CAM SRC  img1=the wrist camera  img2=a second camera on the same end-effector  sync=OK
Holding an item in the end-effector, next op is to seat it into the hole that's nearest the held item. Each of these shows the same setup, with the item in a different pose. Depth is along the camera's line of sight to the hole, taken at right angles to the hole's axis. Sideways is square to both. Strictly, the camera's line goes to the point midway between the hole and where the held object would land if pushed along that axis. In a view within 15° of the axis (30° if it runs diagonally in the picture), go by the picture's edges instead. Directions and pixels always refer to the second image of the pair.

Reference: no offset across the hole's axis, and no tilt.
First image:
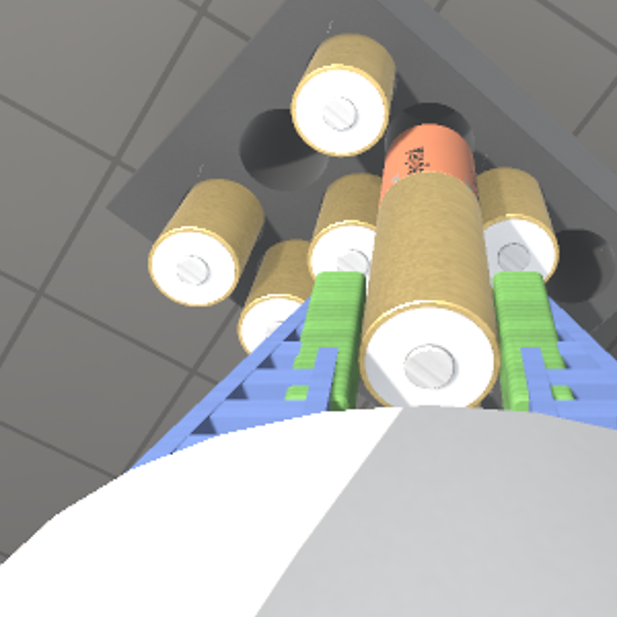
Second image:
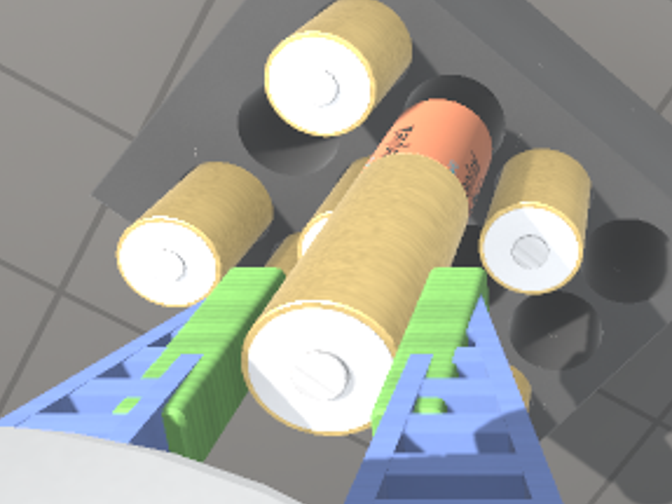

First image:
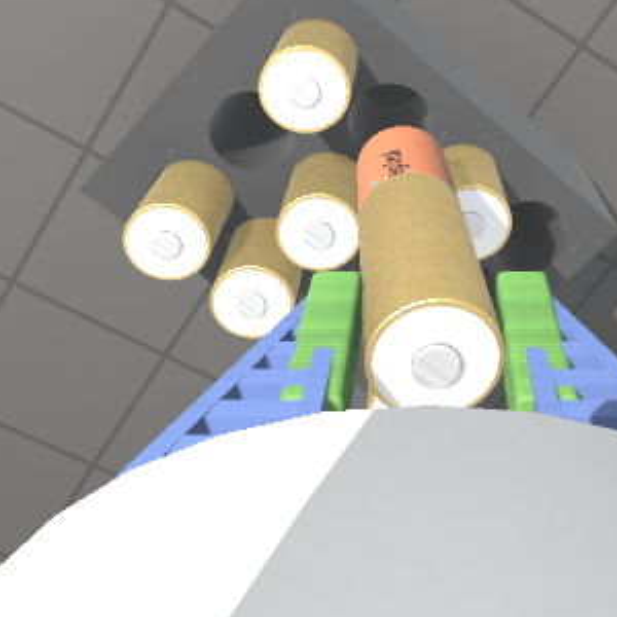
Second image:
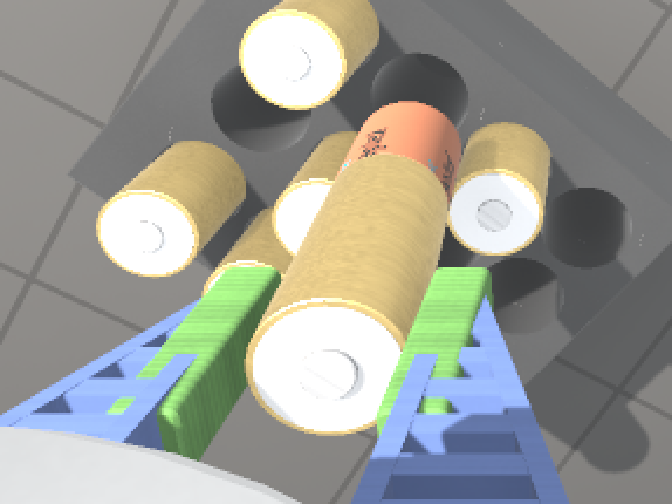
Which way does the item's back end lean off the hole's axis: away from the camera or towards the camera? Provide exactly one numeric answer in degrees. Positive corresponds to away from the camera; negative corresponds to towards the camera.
-2

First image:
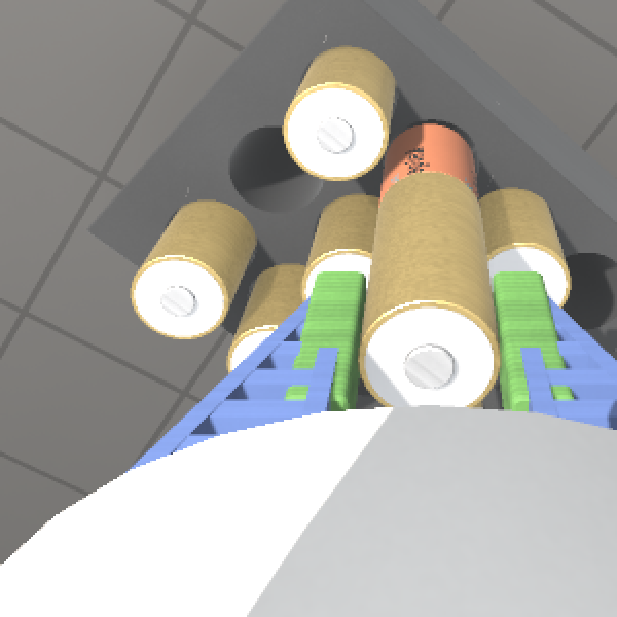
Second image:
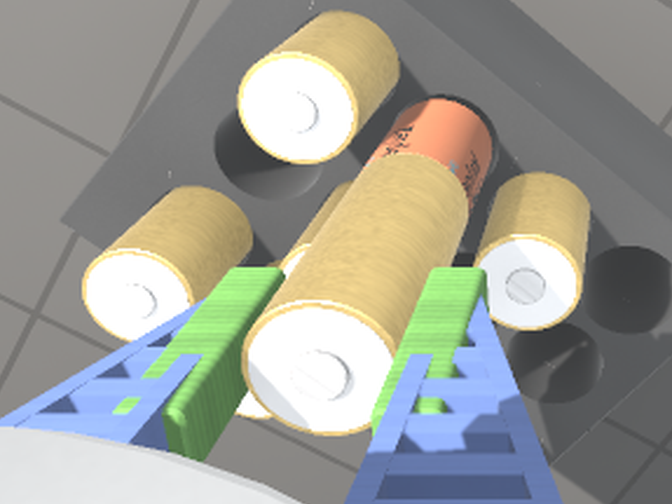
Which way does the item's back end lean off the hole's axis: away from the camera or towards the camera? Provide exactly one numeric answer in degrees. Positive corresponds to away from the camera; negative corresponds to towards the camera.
0
